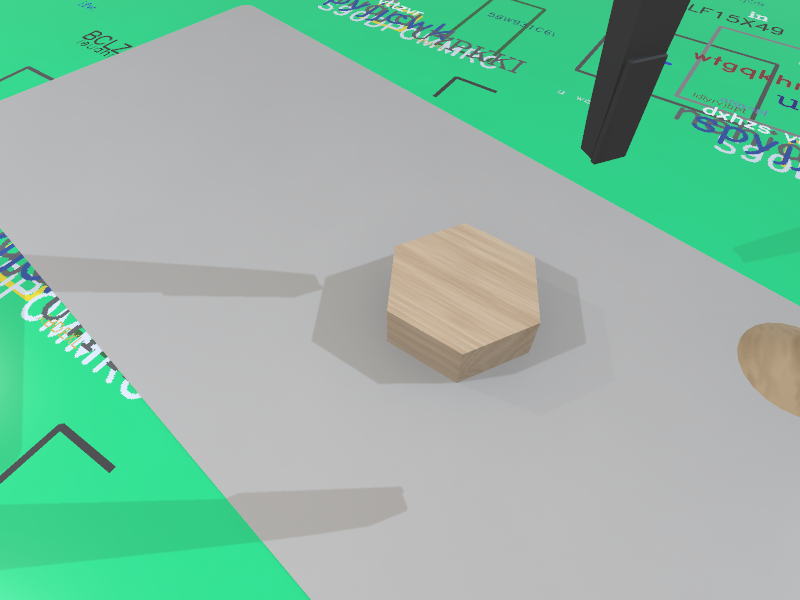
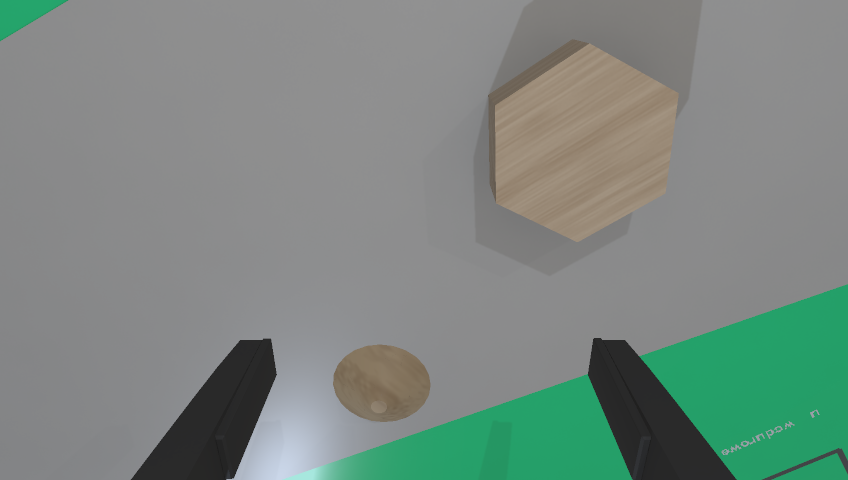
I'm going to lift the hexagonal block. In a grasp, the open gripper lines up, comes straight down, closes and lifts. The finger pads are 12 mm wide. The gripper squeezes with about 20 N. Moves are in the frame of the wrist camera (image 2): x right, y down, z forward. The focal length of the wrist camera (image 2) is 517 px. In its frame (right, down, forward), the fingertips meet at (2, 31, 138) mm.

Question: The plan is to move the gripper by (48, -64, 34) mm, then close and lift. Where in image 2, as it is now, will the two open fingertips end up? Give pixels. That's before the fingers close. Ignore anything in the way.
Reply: (446, 140) and (700, 139)

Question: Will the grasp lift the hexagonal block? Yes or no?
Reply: Yes

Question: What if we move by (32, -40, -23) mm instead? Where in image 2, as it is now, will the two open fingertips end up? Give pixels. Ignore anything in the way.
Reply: (386, 200) and (768, 199)

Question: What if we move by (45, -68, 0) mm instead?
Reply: (441, 101) and (758, 99)

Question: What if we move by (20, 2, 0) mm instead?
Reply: (347, 363) and (663, 363)

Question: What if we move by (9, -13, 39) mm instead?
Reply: (334, 293) and (580, 293)

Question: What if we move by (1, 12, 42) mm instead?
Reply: (313, 364) and (555, 364)

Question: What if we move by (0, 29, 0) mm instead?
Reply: (274, 463) and (589, 463)
